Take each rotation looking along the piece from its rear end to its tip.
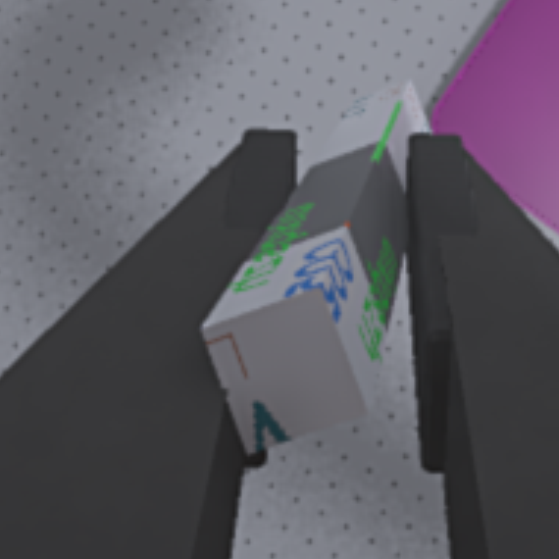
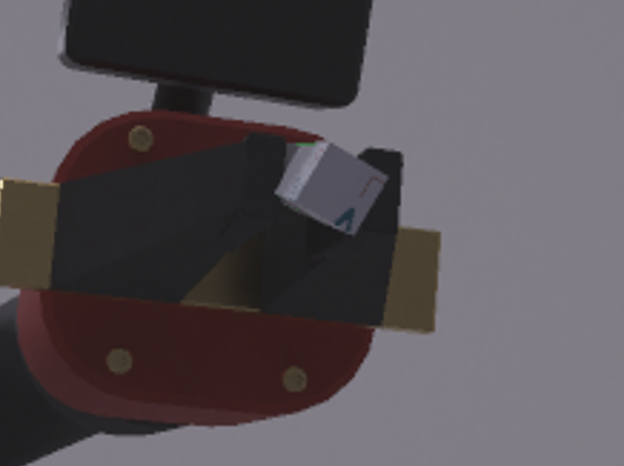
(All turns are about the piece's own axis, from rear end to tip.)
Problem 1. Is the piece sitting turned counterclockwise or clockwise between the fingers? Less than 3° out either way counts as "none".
counterclockwise

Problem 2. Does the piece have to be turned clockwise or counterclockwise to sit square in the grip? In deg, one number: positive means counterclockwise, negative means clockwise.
-23
